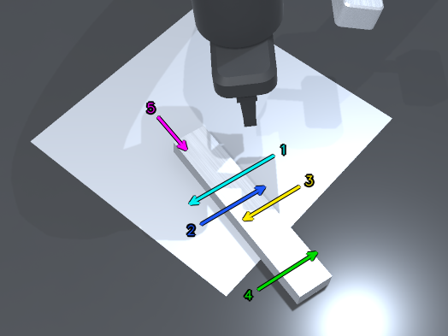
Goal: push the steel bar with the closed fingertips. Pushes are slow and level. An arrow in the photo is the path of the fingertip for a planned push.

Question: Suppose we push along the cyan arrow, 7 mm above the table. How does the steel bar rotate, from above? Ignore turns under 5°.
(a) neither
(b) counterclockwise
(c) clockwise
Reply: b
